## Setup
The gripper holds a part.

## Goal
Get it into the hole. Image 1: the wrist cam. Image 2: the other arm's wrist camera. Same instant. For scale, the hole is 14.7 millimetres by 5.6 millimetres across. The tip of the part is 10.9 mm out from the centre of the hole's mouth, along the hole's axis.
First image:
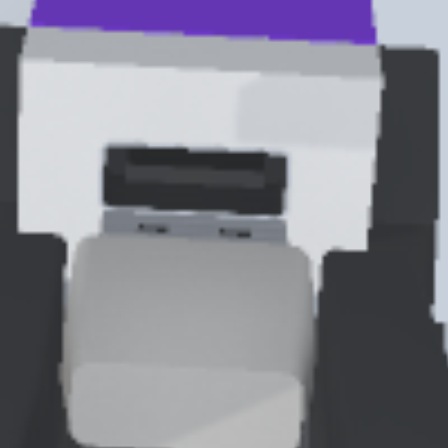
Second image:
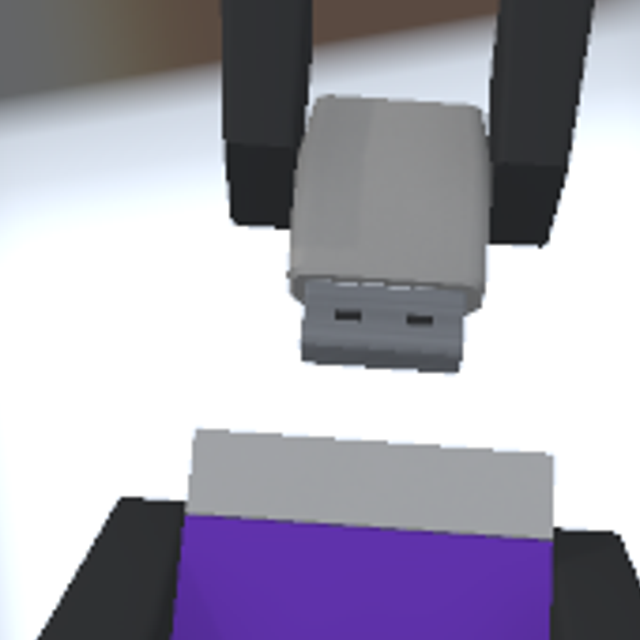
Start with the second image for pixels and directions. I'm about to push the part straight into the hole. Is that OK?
Yes. It's lined up and straight, so push it straight in.
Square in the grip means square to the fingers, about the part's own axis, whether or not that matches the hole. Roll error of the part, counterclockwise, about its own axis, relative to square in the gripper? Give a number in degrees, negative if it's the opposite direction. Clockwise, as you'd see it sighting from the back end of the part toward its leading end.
0.0
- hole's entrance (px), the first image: [194, 180]
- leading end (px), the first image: [193, 241]
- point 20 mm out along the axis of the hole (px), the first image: [188, 302]
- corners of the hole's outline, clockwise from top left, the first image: [104, 144], [288, 154], [283, 216], [102, 206]
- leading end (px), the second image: [380, 359]
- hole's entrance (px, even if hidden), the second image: [371, 478]
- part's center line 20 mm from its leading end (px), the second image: [395, 154]
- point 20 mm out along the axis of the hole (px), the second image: [386, 263]
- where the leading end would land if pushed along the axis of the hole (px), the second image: [372, 479]
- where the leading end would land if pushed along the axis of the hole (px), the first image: [196, 178]
